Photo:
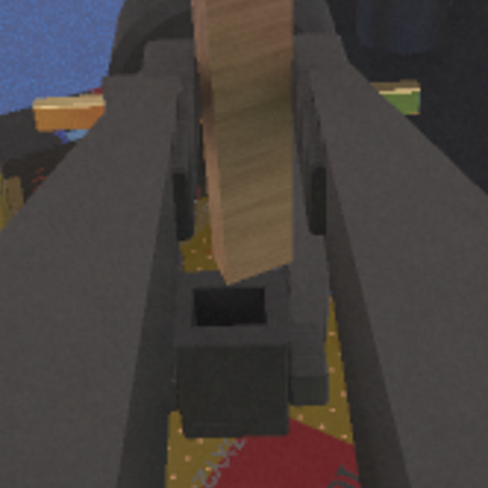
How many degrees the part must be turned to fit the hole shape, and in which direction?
21° clockwise
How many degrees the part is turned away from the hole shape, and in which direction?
21° counterclockwise
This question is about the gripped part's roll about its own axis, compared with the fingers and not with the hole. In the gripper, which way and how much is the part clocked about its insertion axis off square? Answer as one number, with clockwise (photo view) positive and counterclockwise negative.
-21°
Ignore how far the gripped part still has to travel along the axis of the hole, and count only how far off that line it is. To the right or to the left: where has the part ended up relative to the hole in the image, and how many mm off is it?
To the right, 5 mm
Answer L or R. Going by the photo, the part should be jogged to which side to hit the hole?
L
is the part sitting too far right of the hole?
yes
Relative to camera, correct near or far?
Far
